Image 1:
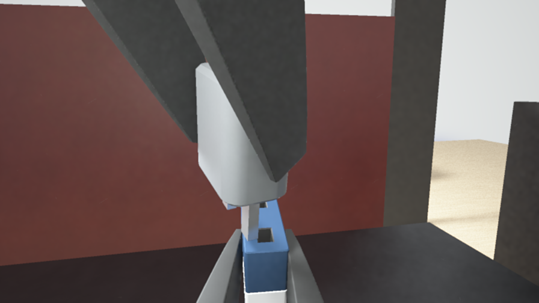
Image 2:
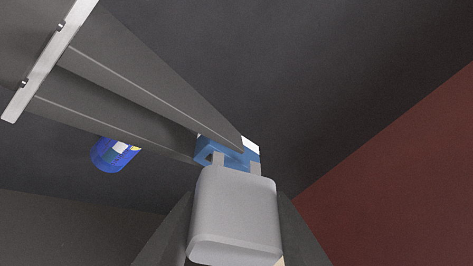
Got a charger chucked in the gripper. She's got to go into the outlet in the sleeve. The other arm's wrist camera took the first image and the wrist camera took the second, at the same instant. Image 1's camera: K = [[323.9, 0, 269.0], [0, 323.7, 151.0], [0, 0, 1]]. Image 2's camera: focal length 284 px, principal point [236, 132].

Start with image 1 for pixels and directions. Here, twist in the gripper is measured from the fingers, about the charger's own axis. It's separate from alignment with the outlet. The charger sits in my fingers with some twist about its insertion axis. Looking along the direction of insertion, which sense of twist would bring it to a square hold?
Counterclockwise

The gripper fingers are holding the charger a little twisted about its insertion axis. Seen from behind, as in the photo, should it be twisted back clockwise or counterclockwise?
Counterclockwise

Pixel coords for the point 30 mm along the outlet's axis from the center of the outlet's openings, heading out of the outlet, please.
[263, 149]

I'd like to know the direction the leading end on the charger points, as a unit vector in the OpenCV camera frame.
[-0.06, 0.92, 0.39]

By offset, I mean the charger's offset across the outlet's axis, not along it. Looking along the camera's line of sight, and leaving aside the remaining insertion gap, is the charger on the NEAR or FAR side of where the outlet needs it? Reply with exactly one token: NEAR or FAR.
NEAR

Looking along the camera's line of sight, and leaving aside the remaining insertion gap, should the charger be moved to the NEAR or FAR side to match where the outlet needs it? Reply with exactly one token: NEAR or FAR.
FAR

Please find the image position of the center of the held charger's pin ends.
[238, 219]

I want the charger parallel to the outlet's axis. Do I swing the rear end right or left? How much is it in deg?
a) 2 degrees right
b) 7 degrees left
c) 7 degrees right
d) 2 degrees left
d

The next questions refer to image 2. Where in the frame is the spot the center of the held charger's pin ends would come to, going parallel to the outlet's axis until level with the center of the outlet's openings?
[236, 158]

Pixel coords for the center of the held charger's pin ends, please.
[236, 158]

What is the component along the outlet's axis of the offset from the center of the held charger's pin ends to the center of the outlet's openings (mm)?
0.3 mm

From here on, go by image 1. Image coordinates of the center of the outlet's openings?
[262, 217]

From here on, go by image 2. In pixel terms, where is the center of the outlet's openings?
[227, 168]

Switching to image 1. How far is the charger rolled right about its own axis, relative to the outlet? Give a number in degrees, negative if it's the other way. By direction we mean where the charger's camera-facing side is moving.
+19

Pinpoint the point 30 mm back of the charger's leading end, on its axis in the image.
[240, 150]

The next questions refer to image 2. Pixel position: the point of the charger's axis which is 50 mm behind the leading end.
[234, 239]

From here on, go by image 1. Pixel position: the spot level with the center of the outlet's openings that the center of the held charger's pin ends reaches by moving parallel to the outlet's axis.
[238, 220]
